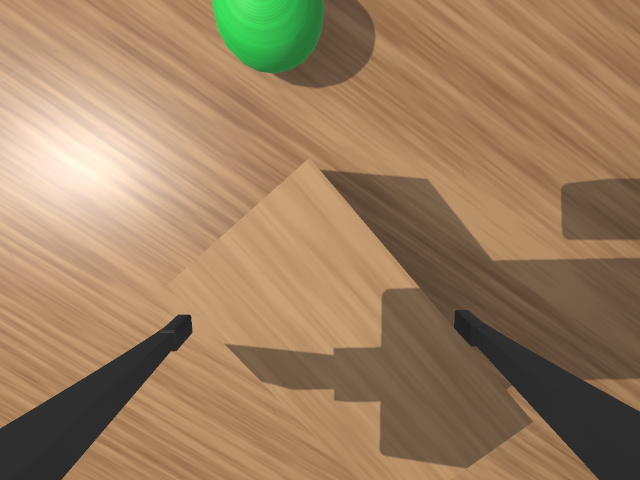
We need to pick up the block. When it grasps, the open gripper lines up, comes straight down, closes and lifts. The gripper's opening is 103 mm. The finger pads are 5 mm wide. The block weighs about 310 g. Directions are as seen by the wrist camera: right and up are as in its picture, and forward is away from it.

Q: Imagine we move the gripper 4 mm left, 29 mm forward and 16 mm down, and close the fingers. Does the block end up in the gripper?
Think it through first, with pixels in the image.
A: Open fingertips: [208, 341] and [421, 337]
Their height above the table: 26 mm
Way in: a finger hits the block at [475, 387].
Answer: No

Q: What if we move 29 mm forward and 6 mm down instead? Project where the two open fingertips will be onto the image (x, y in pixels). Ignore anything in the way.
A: [216, 320] and [428, 316]

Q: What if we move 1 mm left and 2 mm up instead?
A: [190, 317] and [452, 313]

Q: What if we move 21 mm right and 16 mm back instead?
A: [235, 335] and [535, 330]

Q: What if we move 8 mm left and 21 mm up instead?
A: [171, 269] and [432, 264]

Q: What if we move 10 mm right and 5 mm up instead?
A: [218, 310] and [479, 306]

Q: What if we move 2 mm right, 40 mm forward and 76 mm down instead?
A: [227, 449] and [426, 446]

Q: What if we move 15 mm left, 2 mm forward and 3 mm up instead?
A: [156, 315] and [413, 310]
